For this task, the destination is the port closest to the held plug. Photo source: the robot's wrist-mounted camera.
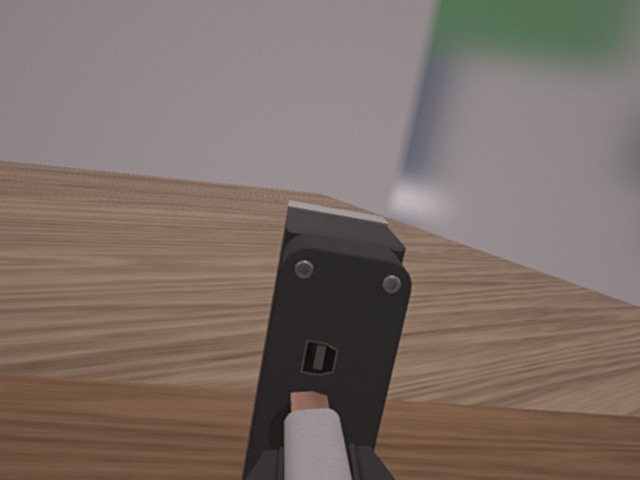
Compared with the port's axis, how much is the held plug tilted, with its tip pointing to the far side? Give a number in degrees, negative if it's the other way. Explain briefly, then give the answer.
Tip at (309, 408)
20 mm back along its center line: (315, 471)
If it were straight, that would be at (310, 474)
The difference has a component of 2.9 px to the near side
At about 5.26 px/mm, that's 2.9 / 5.26 = 0.6 mm
Its tail end leans asin(0.6 / 20) = 2° that way, so its tip points to the far side
Answer: 2

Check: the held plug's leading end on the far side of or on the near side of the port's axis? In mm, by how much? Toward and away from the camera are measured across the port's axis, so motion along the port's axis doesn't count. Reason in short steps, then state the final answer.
Tip at (309, 408), port at (319, 358)
Gap along the axis ≈ 22.2 mm
Pushed straight in, it lands at (308, 360)
Its miss has a component of 0.8 px to the far side
Scale that way ≈ 3.7 px/mm
Offset = 0.8 / 3.7 = 0.2 mm
Answer: Far side, 0.2 mm

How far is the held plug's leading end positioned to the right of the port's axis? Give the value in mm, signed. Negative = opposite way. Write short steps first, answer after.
Tip at (309, 408), port at (319, 358)
Gap along the axis ≈ 22.2 mm
Pushed straight in, it lands at (308, 360)
Its miss has a component of 11.1 px left
Scale that way ≈ 4.0 px/mm
Offset = 11.1 / 4.0 = 2.8 mm
Answer: -2.8

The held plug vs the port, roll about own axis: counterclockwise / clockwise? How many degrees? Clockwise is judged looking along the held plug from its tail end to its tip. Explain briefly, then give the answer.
Across its tip, its midline runs from (291, 410) to (327, 407)
Matched to the port, that would run from (292, 406) to (326, 411)
So it's rolled about 12° counterclockwise
Answer: Counterclockwise, 12°
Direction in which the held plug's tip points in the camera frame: [-0.07, -0.18, 0.98]
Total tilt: 3°
